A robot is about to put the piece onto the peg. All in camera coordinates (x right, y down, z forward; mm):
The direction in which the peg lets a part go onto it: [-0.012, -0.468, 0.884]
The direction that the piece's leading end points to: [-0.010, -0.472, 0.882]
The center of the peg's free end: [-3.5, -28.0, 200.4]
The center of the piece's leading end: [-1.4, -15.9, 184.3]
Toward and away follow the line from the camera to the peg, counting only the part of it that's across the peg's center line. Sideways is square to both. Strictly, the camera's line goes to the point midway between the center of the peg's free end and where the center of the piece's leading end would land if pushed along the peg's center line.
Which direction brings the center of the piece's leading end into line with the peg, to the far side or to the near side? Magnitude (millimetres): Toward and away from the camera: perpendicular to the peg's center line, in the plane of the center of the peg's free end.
near side, 3.1 mm
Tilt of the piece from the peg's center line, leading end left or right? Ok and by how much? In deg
0°
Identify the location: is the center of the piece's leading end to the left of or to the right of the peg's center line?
right
